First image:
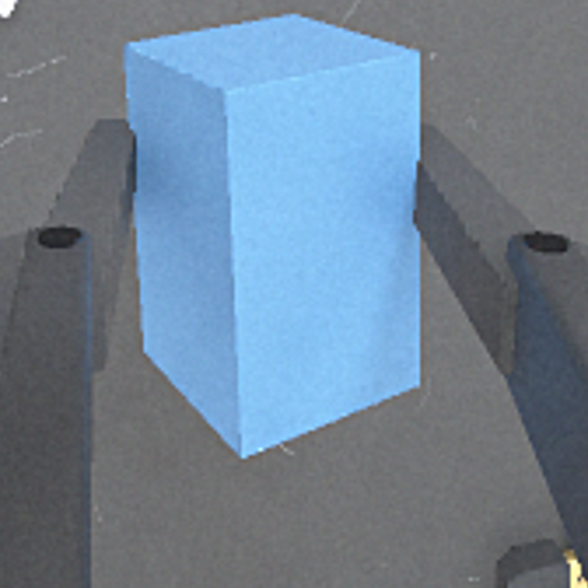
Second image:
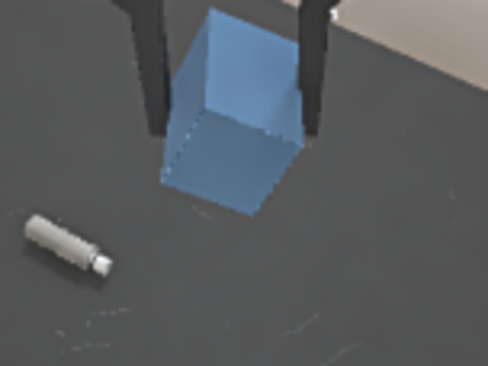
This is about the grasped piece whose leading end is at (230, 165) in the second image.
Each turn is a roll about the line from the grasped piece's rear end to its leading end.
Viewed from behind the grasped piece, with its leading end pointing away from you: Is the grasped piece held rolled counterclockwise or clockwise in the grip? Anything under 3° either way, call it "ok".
Counterclockwise
